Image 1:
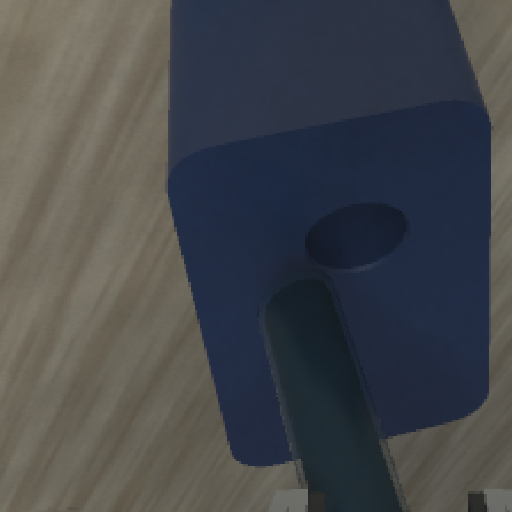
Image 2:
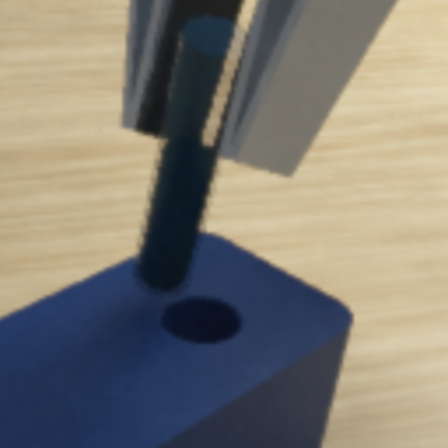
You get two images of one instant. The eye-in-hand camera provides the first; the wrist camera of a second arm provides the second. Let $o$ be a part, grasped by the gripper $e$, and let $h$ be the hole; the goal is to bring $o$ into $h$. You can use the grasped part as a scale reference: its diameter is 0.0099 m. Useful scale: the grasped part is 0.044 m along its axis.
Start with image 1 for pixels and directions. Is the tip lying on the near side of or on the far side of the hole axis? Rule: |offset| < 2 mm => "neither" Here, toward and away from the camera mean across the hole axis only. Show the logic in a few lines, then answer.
Image 1: tip at (293, 293), hole at (356, 239)
Image 2: tip at (160, 279), hole at (200, 318)
Let g be the gap along the axis, d the offset away from image 1's camera, and s the offset to the right in image 1
s ≈ -8.6 mm
In image 1 it looks 4.0 mm out along the axis: 0.85 g + 0.52 d + 0.02 s = 4.0
In image 2 it looks 5.8 mm out along the axis: 0.82 g - 0.44 d - 0.36 s = 5.8
Solving: g = 4.1 mm, d = 1.4 mm
Answer: neither

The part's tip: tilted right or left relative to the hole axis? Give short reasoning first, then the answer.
Tip at (293, 293)
20 mm back along its center line: (350, 485)
If it were straight, that would be at (314, 495)
The difference has a component of 37.0 px right
At about 9.84 px/mm, that's 37.0 / 9.84 = 3.8 mm
Its rear end leans asin(3.8 / 20) = 11° that way, so its tip points left
Answer: Left

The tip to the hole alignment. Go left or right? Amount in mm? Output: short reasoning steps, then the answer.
Tip at (293, 293), hole at (356, 239)
Gap along the axis ≈ 4.0 mm
Pushed straight in, it lands at (290, 260)
Its miss has a component of 68.7 px left
Scale that way ≈ 7.96 px/mm
Offset = 68.7 / 7.96 = 8.6 mm
Answer: Right, 8.6 mm
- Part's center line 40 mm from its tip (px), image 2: (212, 60)
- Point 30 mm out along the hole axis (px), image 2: (221, 149)
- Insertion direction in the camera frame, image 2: [-0.04, 0.73, 0.68]
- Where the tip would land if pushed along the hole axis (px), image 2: (158, 299)
